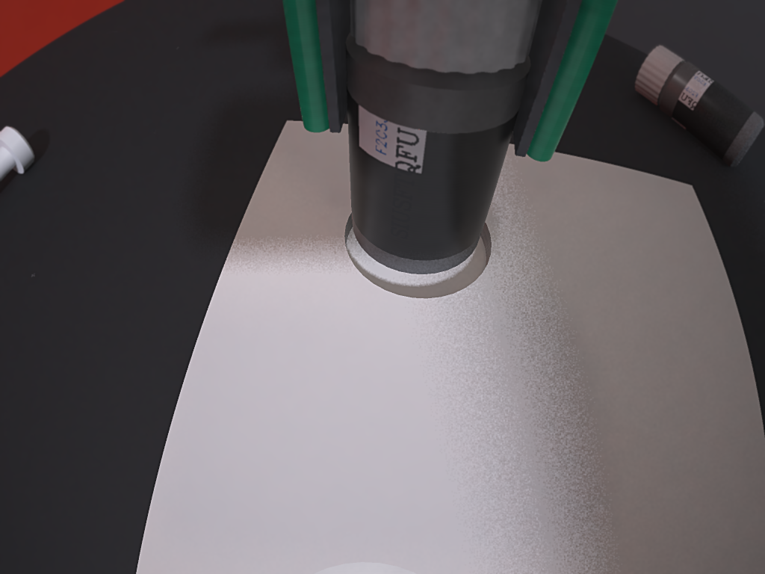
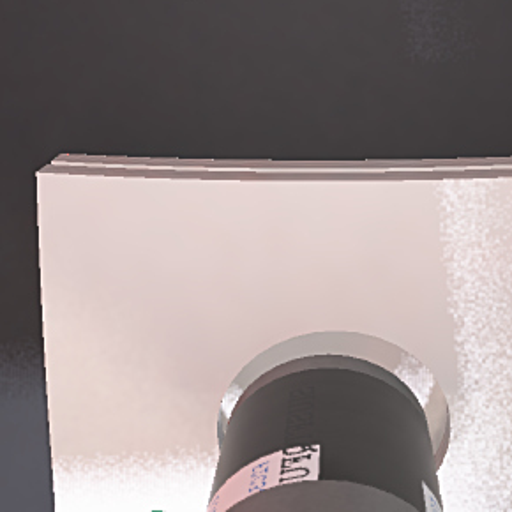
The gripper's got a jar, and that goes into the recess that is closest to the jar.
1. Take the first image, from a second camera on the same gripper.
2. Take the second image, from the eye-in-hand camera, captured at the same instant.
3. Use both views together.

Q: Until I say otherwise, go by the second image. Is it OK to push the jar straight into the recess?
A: Yes. It's lined up and straight, so slide it straight in.
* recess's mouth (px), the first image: [419, 234]
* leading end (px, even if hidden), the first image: [416, 227]
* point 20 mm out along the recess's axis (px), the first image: [429, 162]
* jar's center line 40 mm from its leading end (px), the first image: [438, 49]
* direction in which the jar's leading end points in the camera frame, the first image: [-0.02, 0.53, 0.85]
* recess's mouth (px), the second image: [333, 433]
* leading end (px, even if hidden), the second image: [327, 435]
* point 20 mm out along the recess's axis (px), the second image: [332, 510]
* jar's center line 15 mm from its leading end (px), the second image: [325, 491]
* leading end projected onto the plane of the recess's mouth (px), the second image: [327, 430]
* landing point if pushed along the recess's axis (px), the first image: [415, 232]
